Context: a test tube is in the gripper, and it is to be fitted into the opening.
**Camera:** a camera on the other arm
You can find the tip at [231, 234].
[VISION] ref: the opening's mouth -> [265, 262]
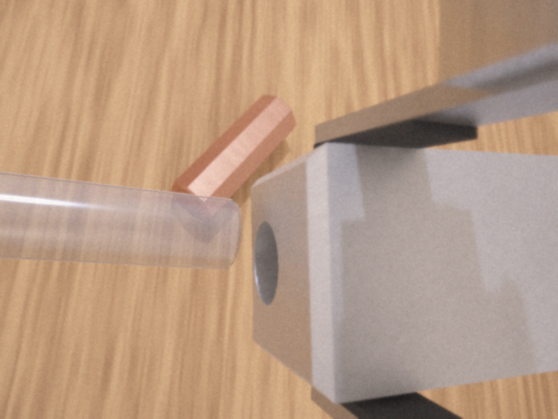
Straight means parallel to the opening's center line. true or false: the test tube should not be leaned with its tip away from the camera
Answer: true
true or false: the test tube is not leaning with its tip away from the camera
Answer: false
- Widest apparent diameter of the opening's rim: 84 px
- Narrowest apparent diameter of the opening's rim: 24 px
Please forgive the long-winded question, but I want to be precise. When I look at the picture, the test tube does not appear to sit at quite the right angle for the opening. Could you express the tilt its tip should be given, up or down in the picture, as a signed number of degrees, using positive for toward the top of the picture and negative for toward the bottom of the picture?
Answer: +5.3°
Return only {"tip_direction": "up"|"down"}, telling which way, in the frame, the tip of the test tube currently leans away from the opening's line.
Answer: {"tip_direction": "down"}
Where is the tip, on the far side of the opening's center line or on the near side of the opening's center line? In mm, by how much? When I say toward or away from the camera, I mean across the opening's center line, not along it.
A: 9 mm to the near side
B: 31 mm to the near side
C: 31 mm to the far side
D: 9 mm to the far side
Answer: D
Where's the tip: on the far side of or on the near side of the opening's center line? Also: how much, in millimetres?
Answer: 9 mm to the far side
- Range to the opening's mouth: 9.0 cm
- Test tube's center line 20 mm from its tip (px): [136, 226]
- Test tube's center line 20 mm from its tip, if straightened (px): [135, 236]
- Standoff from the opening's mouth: 5 mm
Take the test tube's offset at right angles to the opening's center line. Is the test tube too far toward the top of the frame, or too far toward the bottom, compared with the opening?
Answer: Too far toward the top
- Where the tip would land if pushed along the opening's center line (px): [252, 234]
